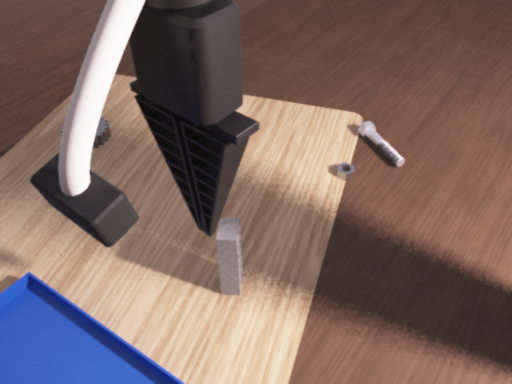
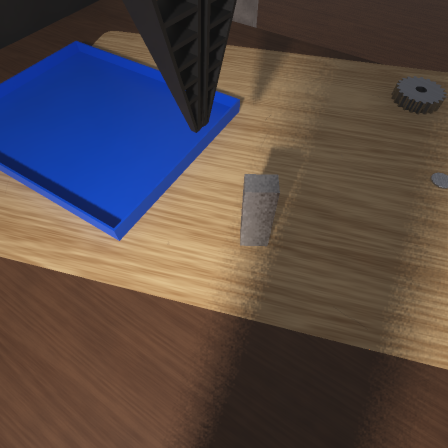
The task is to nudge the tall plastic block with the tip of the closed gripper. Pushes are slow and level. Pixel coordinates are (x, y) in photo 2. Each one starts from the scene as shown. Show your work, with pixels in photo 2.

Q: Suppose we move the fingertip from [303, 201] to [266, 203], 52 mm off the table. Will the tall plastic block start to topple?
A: Center of mass: [257, 213]
The push is 52 mm up, and the edge of the base is 13 mm past the center of mass.
Tipping takes table friction over about 0.2, and most tables have more.
Answer: Yes.

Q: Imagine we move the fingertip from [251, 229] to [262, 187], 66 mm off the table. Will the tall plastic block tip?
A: Center of mass: [257, 213]
The push is 66 mm up, and the edge of the base is 9 mm past the center of mass.
Tipping takes table friction over about 0.1, and most tables have more.
Answer: Yes.
